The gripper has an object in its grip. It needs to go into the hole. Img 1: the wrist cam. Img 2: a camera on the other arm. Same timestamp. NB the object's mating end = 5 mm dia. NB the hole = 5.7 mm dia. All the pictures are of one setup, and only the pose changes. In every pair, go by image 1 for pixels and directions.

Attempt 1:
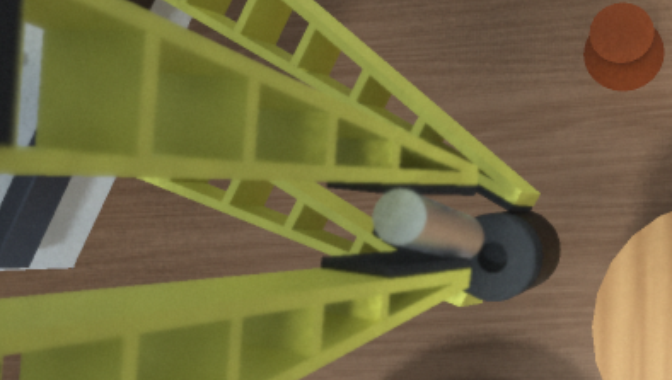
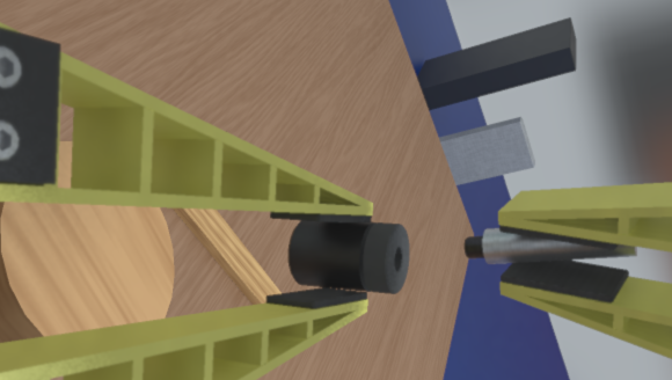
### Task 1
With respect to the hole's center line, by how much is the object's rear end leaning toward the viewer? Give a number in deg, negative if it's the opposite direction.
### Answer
3
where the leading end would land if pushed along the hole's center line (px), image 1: (492, 234)

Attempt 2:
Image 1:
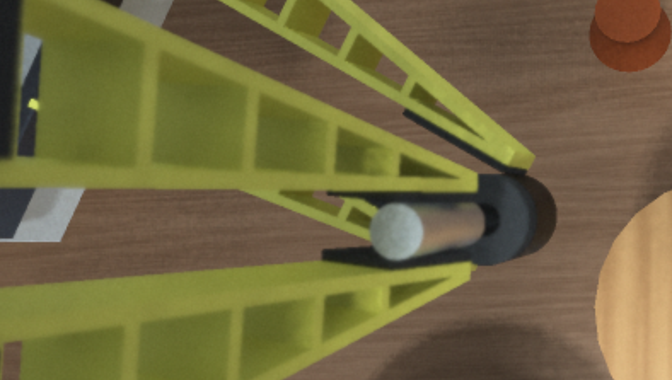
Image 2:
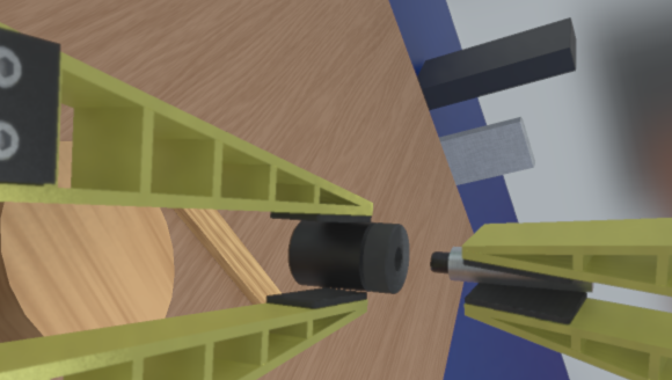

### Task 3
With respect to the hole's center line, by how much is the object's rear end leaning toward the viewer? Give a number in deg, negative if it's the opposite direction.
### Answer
0
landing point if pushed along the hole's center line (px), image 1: (483, 219)

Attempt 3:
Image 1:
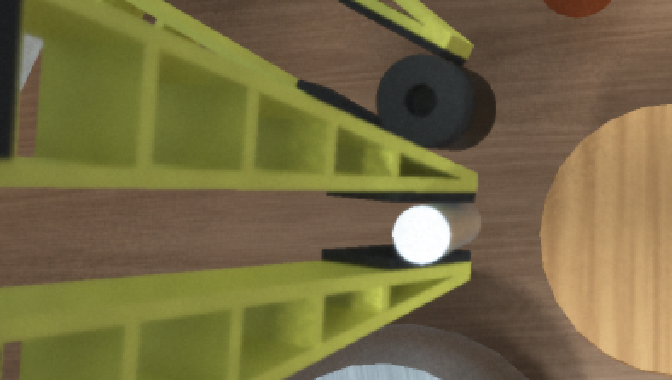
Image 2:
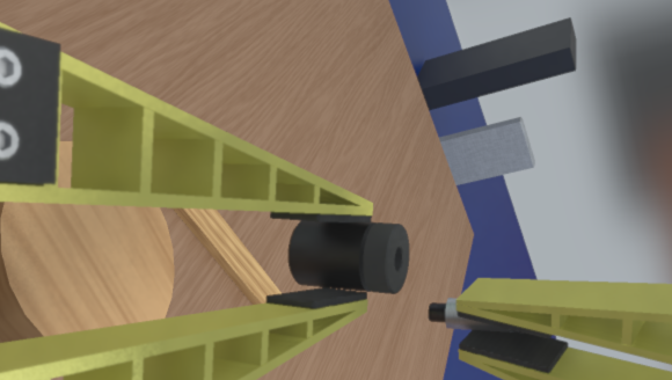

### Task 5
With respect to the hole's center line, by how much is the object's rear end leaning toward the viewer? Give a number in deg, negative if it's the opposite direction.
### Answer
5
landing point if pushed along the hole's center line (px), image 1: (467, 219)

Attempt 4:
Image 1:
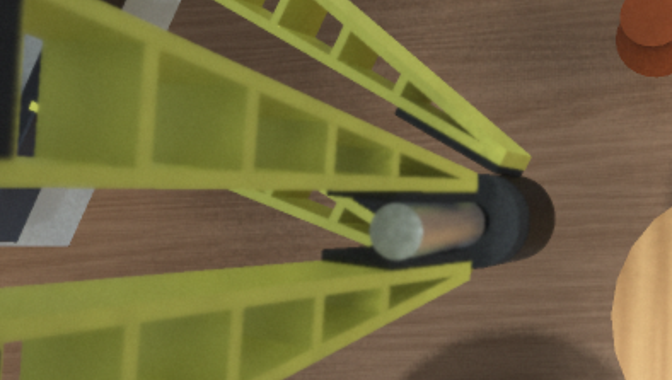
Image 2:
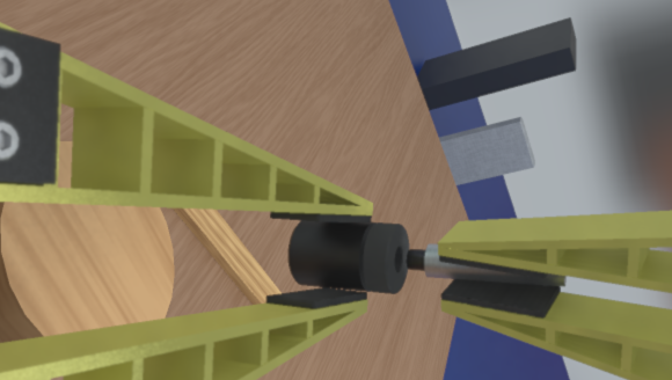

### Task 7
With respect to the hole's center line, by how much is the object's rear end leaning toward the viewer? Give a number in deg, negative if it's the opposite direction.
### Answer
3
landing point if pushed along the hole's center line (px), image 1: (474, 221)

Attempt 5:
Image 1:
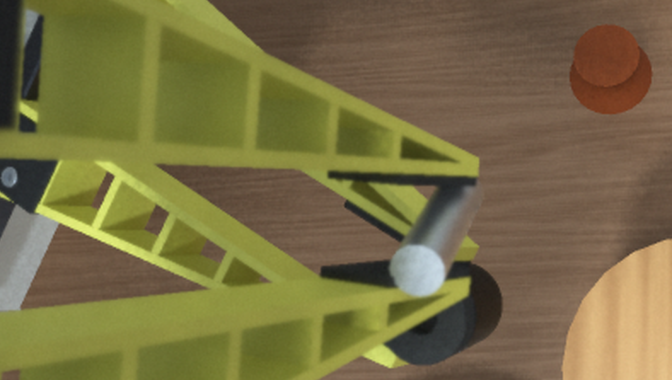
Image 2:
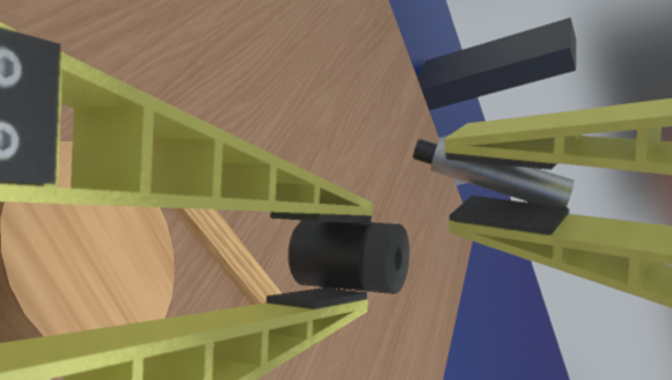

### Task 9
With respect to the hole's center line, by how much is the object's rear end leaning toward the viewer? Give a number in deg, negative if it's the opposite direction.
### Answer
1
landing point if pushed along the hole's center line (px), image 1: (472, 182)
